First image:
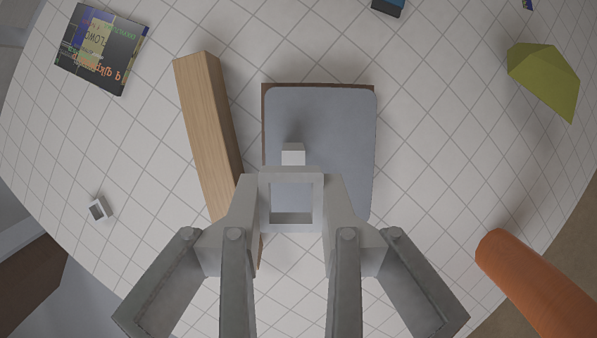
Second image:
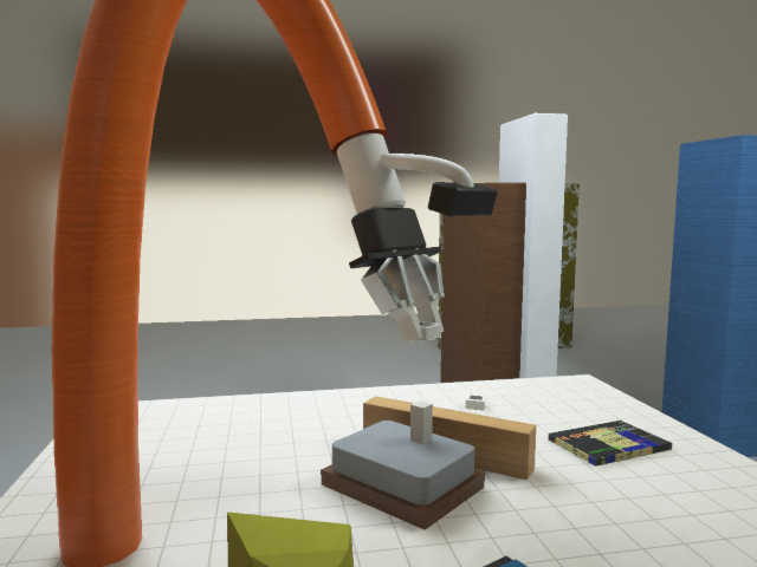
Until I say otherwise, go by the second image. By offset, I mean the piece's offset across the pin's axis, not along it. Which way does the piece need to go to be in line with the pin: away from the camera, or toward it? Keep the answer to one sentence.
It needs to go toward the camera.
